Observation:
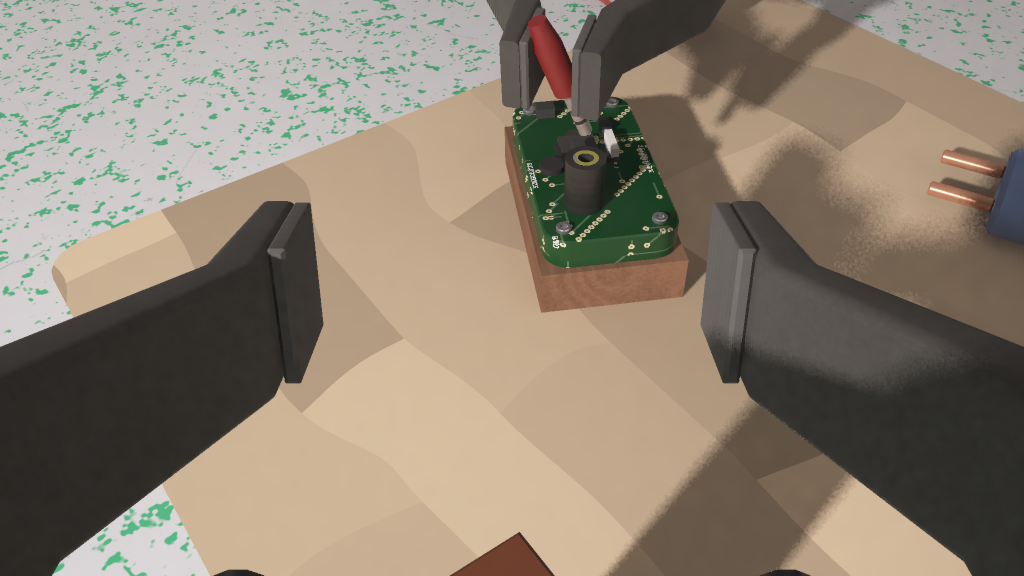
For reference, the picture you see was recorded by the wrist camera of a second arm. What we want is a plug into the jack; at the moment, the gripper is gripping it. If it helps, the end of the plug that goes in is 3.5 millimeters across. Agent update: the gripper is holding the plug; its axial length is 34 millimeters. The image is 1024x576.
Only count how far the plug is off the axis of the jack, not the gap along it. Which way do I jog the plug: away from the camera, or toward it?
toward

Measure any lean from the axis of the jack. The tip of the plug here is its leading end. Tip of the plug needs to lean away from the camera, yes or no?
No

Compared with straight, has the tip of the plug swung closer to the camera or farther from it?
farther

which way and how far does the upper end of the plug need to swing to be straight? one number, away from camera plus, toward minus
+4°

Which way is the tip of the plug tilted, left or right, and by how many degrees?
Right, 22 degrees
